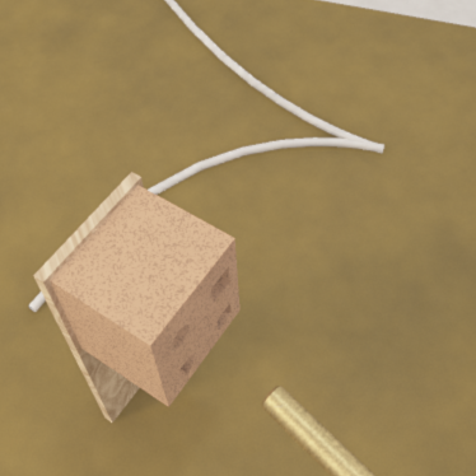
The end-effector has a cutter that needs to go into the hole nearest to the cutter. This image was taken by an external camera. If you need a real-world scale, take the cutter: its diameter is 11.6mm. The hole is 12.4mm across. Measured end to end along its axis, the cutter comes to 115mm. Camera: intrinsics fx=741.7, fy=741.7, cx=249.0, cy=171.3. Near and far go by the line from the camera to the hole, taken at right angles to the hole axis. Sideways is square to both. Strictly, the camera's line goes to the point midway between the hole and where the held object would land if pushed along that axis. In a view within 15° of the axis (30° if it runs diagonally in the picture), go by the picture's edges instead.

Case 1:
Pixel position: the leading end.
(269, 394)

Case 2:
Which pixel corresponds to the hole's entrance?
(180, 338)

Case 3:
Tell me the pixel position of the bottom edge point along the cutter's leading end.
(261, 403)

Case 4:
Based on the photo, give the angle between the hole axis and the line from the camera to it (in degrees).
71

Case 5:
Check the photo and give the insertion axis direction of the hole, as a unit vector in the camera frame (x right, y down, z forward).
[-0.83, -0.43, 0.35]

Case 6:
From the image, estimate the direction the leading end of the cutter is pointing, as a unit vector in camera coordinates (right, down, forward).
[-0.71, -0.59, 0.38]

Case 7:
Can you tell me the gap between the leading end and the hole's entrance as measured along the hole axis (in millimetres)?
44.1

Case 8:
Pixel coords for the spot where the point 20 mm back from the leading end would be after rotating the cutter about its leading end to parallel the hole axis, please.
(313, 422)

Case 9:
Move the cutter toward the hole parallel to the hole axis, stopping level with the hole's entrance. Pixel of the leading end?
(180, 338)

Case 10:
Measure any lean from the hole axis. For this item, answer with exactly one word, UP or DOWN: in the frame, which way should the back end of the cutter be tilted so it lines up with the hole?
UP

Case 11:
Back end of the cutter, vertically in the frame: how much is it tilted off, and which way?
12°, down

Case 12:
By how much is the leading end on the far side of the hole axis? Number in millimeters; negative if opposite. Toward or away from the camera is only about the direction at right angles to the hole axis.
0.0
